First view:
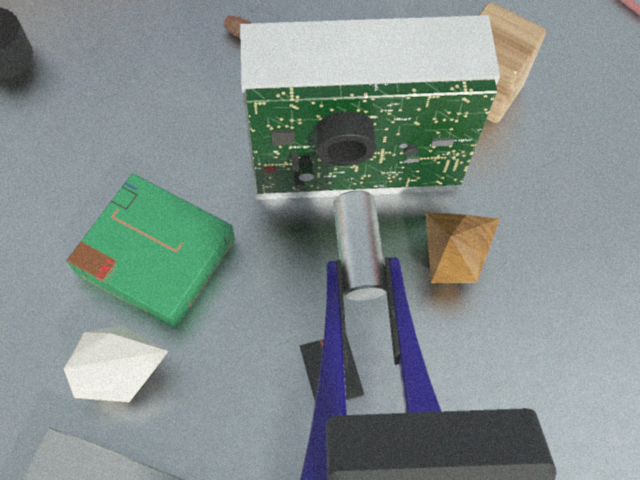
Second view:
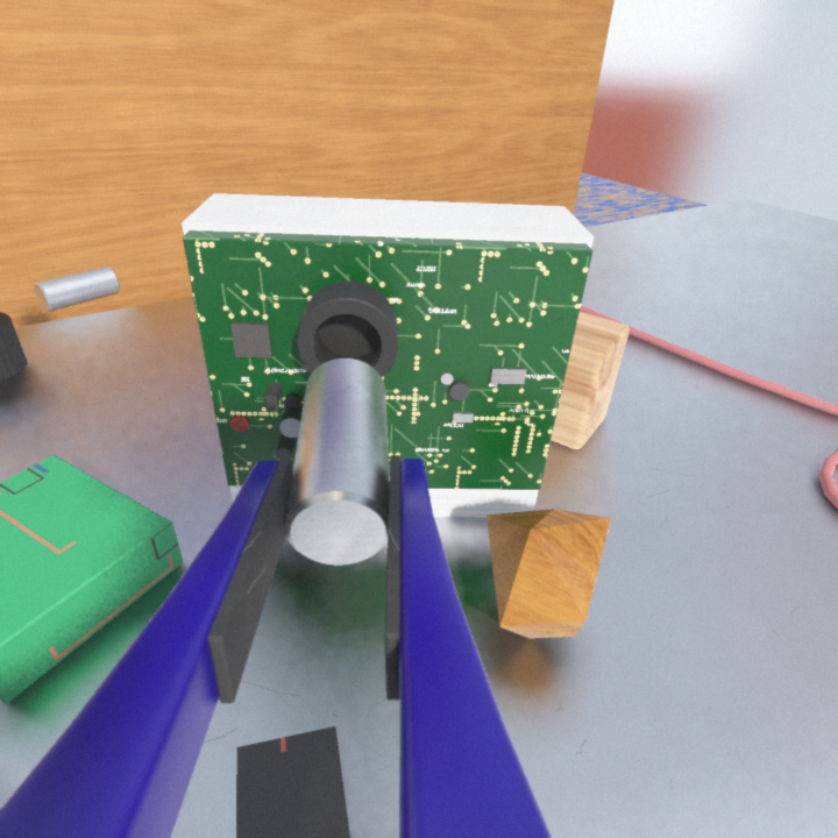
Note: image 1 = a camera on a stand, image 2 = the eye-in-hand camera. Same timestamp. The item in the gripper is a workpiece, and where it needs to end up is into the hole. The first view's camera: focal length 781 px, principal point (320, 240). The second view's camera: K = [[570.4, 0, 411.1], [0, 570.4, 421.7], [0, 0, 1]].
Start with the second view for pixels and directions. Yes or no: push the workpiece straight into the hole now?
No. Tilt the workpiece's tail end 2° left and 2° towards the camera, pivoting on its tip. Shift the workpiece 1 mm left and 1 mm away from the camera. Then slide it straight in.
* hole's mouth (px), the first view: (346, 151)
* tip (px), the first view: (353, 198)
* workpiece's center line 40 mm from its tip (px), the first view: (364, 287)
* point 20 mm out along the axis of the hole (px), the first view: (349, 191)
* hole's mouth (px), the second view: (347, 346)
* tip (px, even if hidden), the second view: (346, 390)
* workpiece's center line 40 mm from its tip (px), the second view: (339, 521)
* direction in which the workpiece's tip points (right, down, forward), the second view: [-0.06, -0.60, 0.80]
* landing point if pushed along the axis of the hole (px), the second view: (352, 342)
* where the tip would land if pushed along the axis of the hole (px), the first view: (349, 150)
